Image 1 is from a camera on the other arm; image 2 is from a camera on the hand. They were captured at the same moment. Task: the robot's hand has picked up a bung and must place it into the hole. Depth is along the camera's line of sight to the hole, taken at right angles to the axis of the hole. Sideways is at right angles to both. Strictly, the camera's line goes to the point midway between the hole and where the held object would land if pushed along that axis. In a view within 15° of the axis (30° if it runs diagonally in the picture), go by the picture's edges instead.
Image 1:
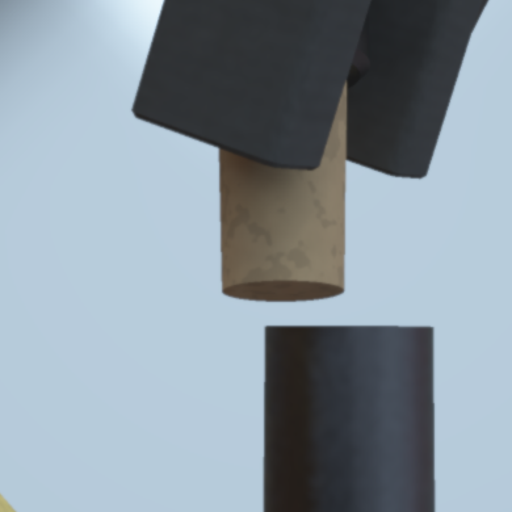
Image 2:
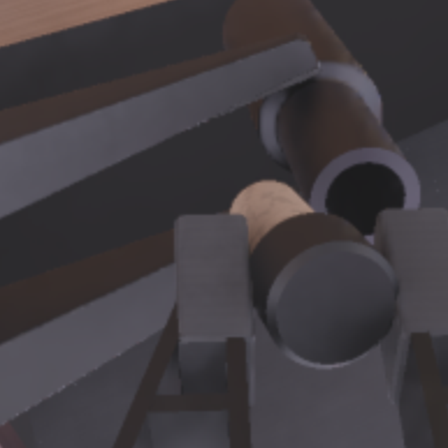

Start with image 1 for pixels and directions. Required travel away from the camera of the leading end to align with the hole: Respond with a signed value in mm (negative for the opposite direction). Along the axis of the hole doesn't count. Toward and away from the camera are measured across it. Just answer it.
14.4
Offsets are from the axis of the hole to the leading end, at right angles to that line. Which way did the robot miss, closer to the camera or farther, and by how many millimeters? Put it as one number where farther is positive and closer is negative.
-14.4 mm
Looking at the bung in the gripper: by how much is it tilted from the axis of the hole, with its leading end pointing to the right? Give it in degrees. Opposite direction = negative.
1
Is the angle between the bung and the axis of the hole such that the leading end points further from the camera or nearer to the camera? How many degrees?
8 degrees nearer
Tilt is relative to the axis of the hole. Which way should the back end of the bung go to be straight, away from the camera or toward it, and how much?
Toward the camera, 8 degrees.
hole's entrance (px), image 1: (349, 326)
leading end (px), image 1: (283, 291)
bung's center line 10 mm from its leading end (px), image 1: (282, 185)
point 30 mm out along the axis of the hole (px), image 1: (349, 38)
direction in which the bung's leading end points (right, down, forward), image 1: [0.01, 0.96, -0.27]
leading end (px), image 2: (266, 216)
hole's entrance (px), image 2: (365, 199)
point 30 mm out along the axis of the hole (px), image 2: (419, 294)
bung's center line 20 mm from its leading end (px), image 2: (305, 267)
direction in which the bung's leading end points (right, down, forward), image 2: [-0.20, -0.30, 0.93]
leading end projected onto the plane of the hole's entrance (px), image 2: (263, 208)
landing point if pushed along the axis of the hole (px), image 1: (282, 324)
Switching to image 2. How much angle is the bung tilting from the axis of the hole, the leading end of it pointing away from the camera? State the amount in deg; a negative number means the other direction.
1
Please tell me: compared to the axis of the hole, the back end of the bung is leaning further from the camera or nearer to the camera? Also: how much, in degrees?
1 degree nearer
